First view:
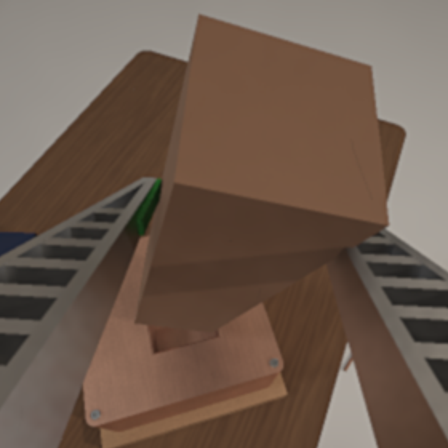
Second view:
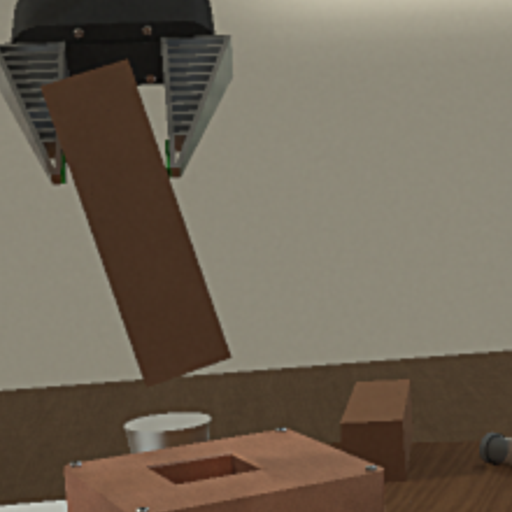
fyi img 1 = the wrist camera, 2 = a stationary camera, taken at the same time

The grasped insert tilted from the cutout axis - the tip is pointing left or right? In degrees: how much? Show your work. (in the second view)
Tip at x=189, y=371
50 mm back along its center line: x=153, y=266
If it were straight, that would be at x=181, y=261
The difference has a component of 29.0 px left
At about 2.25 px/mm, that's 29.0 / 2.25 = 12.9 mm
Its upper end leans asin(12.9 / 50) = 15° that way, so its tip points right
Answer: Right, 15°
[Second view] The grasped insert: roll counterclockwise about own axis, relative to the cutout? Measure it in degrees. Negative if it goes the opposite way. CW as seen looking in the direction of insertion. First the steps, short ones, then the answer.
Across its tip, its midline runs from x=147, y=385 to x=231, y=356
Matched to the cutout, that would run from x=149, y=385 to x=228, y=356
So it's rolled about 19° clockwise
Answer: -19
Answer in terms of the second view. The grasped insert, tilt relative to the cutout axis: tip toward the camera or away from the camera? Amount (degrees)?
Toward, 7°
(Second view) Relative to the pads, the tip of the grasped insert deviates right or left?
Right
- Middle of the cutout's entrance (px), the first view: x=179, y=312
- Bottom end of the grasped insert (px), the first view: x=178, y=290
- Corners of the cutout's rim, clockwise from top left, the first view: x=142, y=291, x=203, y=276, x=219, y=335, x=153, y=353
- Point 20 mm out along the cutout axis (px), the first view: x=176, y=301
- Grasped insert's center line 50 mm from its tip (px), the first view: x=197, y=260
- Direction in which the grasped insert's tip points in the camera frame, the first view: [-0.26, 0.36, 0.90]
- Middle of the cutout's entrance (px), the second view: x=205, y=467
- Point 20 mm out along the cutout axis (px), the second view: x=202, y=424
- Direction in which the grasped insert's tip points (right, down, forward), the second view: [0.32, 0.95, 0.03]
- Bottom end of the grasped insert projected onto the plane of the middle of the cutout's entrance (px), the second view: x=196, y=466
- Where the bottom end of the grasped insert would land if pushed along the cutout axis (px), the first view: x=185, y=317
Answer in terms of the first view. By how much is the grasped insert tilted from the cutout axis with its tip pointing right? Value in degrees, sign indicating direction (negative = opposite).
-11
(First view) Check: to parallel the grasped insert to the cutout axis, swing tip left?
No
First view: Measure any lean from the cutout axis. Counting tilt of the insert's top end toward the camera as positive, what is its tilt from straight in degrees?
12°
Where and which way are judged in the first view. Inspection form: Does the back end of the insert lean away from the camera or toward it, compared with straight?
The back end leans 12° toward the camera.
